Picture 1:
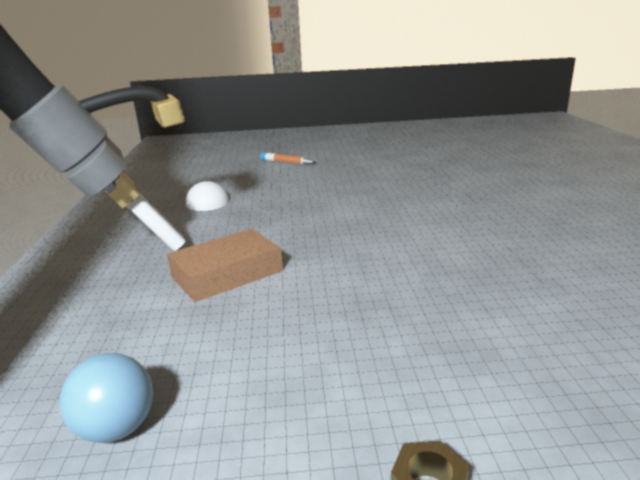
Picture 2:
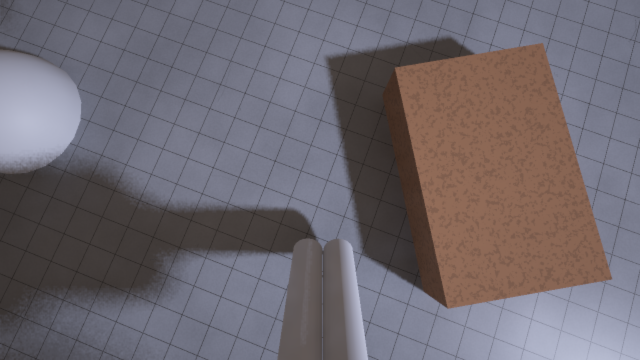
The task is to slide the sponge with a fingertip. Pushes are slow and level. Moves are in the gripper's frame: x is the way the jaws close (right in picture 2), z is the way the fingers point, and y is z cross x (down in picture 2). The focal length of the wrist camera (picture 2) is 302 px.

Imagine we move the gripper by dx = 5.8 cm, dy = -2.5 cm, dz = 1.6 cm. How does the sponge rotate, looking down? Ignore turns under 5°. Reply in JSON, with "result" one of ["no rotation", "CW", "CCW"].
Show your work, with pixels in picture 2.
The push goes from [322, 253] to [450, 187].
In picture 2, it goes mostly right.
The center of mass is at [480, 173].
The push's line passes through the center of mass.
Pushing right, through the center of mass, slides it with almost no turn.
Answer: {"result": "no rotation"}

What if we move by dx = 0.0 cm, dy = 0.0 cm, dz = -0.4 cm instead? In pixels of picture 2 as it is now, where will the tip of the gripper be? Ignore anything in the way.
[322, 259]
